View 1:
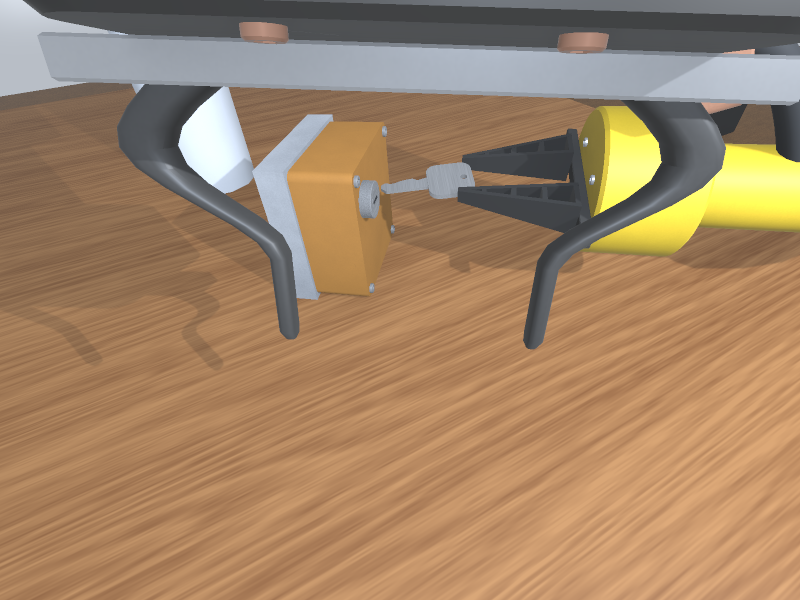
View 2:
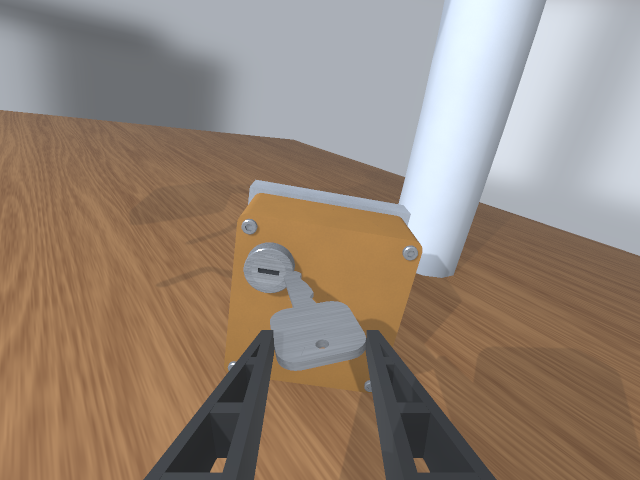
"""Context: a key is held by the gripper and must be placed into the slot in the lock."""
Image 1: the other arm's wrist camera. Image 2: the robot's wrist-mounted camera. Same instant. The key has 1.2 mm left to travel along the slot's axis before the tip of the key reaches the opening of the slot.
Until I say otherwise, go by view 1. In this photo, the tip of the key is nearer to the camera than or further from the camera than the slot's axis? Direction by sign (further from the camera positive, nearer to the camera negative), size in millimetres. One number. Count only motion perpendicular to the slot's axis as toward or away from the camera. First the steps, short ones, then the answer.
View 1: tip at (381, 188), slot at (375, 199)
View 2: tip at (293, 273), slot at (268, 271)
Let g be the gap along the axis, d the offset away from view 1's camera, and s the offset downward in view 1
s ≈ -6.5 mm
In view 1 it looks 3.2 mm out along the axis: 0.97 g + 0.25 d = 3.2
In view 2 it looks 10.1 mm across the axis (right is positive): 0.94 d - 0.35 s = 10.1
Solving: g = 1.2 mm, d = 8.3 mm
So: 8.3

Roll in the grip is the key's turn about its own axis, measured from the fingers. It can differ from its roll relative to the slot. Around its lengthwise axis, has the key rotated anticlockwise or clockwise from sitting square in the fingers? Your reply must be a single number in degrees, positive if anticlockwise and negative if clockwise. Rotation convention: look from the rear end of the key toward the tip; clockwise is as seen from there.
3

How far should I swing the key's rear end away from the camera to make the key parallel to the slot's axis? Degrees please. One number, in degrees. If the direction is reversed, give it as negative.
-11

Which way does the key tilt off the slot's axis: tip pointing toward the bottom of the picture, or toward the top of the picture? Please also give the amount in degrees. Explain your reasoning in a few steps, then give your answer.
Tip at (381, 188)
50 mm back along its center line: (464, 178)
If it were straight, that would be at (465, 191)
The difference has a component of 13.8 px toward the top of the picture
At about 1.77 px/mm, that's 13.8 / 1.77 = 7.8 mm
Its rear end leans asin(7.8 / 50) = 9° that way, so its tip points toward the bottom of the picture
So: Down, 9°

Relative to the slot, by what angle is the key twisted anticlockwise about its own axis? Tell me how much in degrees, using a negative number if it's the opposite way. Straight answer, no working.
13
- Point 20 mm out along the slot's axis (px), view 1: (409, 201)
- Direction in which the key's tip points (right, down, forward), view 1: [-0.99, 0.12, 0.01]
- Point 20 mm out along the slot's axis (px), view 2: (261, 296)
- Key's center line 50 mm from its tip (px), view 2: (322, 348)
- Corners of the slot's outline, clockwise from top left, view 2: (258, 267), (279, 271), (278, 275), (257, 272)
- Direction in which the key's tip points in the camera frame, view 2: [-0.25, -0.35, 0.90]
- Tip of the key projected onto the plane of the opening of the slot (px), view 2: (293, 272)
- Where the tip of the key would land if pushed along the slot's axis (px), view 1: (379, 188)
